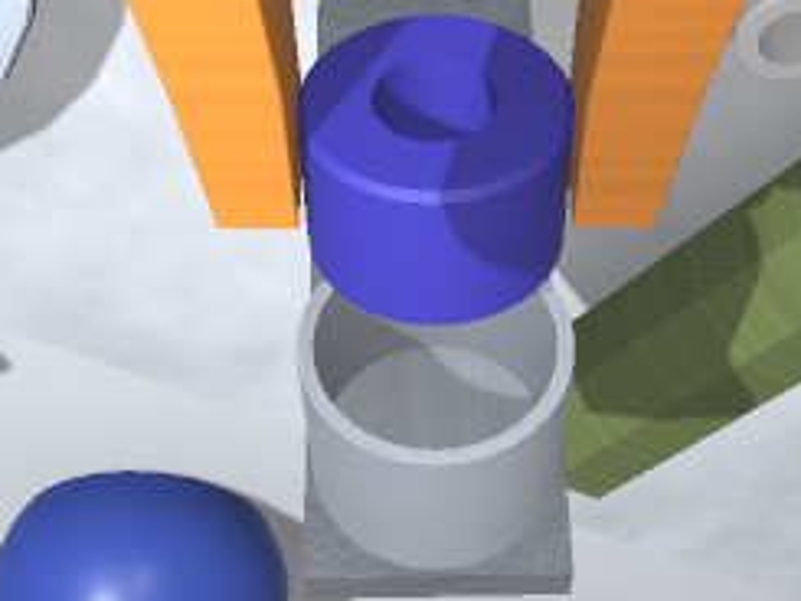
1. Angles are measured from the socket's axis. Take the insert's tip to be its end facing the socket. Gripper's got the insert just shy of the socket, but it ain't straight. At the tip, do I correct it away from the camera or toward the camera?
Away
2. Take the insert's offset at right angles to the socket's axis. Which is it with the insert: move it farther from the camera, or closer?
Move it closer to the camera, 5.4 mm.
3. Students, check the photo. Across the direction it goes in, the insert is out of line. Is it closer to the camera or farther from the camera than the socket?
Farther
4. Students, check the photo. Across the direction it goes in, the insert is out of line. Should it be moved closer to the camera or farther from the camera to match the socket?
Closer
